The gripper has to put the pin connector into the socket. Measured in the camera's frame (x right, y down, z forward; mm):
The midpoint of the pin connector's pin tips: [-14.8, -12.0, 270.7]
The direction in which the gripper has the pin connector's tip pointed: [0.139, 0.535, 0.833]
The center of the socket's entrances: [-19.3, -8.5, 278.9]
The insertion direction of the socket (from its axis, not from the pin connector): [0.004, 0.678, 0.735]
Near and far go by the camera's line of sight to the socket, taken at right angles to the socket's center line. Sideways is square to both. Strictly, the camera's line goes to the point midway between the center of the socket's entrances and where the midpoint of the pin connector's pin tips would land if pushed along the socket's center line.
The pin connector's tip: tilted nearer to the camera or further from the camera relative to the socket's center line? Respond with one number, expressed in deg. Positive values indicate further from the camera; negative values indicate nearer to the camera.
9
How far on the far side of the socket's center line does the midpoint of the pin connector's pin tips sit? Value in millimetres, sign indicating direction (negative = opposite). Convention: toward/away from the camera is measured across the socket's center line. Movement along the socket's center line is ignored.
-3.4
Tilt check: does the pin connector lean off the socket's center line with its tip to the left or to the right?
Right
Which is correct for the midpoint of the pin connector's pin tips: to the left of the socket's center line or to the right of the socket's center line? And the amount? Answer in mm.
4.2 mm right
